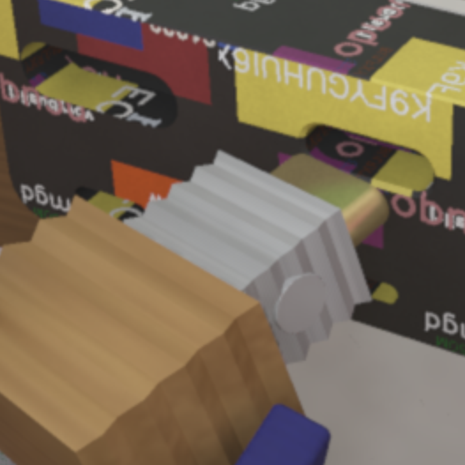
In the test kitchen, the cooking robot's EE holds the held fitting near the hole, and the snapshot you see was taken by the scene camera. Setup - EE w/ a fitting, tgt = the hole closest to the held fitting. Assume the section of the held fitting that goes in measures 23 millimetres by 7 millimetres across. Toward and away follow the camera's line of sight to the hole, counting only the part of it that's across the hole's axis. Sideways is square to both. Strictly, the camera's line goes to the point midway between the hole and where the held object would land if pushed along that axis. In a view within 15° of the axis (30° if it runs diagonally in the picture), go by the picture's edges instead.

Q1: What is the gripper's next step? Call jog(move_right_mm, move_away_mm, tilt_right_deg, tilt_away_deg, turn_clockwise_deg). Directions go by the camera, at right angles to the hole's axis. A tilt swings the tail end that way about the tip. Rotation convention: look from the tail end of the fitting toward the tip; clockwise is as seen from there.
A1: jog(0.1, -0.2, 7, -20, 9)
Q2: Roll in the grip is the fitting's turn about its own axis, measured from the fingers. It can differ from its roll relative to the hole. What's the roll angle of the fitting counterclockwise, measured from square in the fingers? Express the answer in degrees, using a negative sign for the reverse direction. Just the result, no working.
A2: +28
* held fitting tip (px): (342, 184)
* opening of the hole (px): (366, 160)
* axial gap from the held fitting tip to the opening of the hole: 8 mm
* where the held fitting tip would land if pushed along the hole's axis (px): (365, 160)
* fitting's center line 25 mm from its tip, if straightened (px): (258, 273)
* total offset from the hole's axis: 0 mm
